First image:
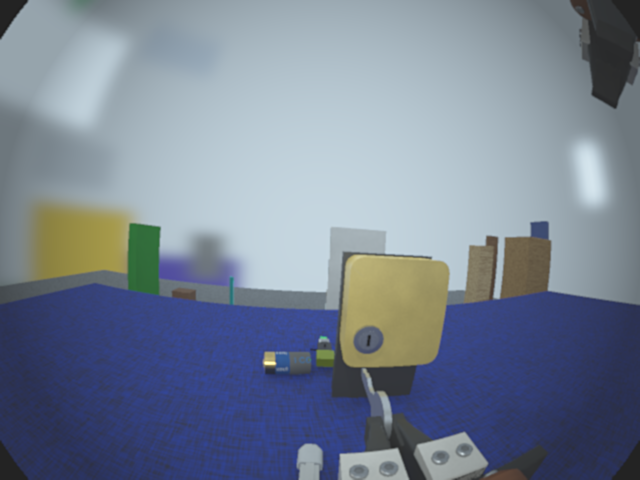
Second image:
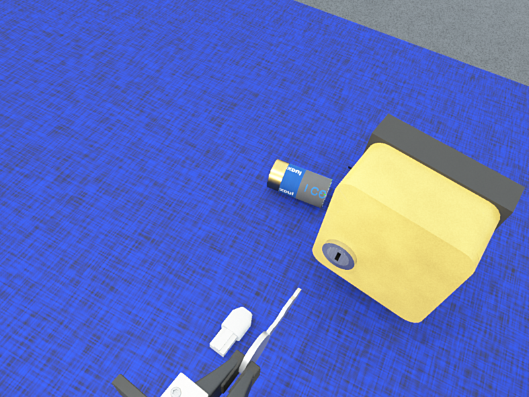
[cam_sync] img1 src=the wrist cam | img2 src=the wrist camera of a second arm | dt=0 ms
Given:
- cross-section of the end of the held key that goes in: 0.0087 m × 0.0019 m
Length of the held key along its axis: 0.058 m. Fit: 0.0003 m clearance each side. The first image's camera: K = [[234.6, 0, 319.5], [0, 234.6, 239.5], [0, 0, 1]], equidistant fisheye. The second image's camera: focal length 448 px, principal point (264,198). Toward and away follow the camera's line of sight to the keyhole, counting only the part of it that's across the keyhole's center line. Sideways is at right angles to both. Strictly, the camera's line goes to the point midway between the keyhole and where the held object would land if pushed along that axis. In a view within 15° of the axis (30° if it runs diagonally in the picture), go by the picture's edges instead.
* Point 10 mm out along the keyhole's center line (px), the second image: (329,268)
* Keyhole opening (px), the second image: (337,256)
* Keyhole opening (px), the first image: (368,340)
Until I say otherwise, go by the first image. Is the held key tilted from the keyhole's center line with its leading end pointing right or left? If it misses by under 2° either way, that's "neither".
neither
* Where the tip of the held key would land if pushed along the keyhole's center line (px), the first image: (357,351)
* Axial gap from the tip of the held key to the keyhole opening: 27.8 mm
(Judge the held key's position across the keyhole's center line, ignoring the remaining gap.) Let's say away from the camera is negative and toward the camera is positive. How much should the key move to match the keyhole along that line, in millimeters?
+4.7 mm
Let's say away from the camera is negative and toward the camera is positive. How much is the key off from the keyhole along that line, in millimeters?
-4.7 mm
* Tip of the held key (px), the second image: (299,289)
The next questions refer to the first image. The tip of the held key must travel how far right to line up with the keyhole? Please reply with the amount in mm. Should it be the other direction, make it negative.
10.2
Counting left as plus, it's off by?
10.2 mm
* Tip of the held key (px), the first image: (363,370)
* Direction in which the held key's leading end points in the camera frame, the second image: [0.57, -0.64, 0.52]
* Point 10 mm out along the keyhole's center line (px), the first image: (371,346)
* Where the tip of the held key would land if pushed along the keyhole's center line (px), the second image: (324,256)
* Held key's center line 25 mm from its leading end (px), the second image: (275,323)
